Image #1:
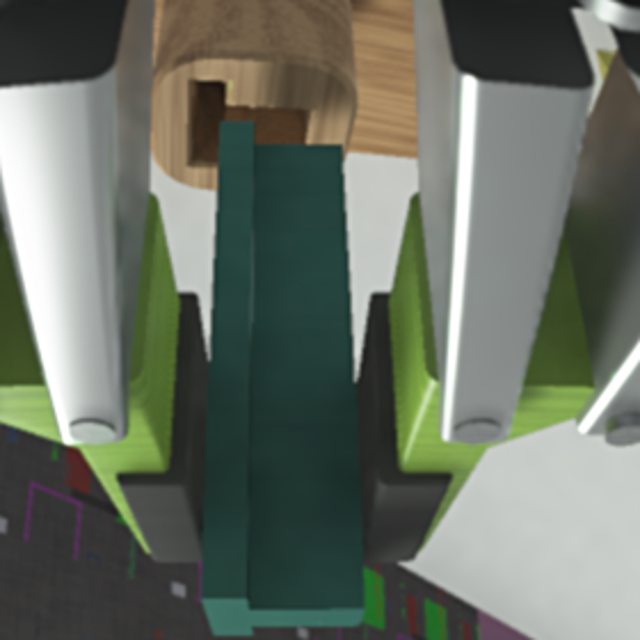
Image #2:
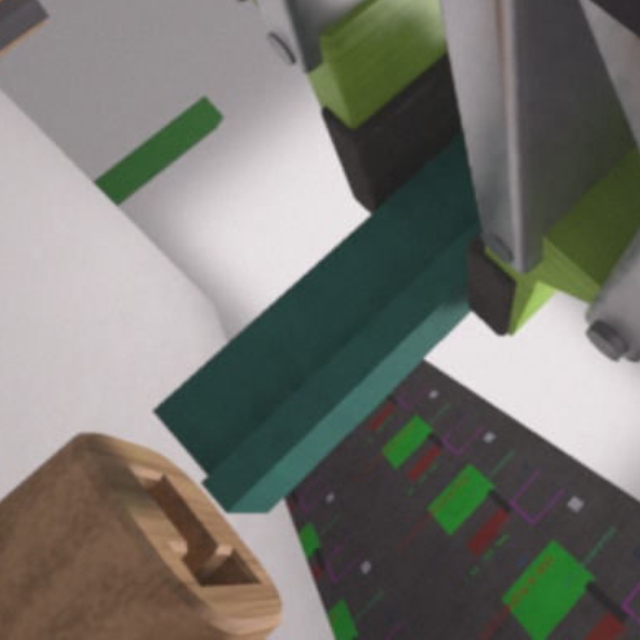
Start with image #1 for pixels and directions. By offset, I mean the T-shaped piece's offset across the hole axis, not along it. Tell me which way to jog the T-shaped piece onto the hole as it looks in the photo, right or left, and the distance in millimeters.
Left, 5.8 millimeters
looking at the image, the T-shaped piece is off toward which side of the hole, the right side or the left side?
the right side
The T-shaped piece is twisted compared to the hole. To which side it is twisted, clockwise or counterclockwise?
Counterclockwise
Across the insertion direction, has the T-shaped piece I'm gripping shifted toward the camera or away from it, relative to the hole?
It has shifted away from the camera.
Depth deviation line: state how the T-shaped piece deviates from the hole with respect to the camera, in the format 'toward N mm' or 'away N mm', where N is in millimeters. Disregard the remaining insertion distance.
away 1.9 mm
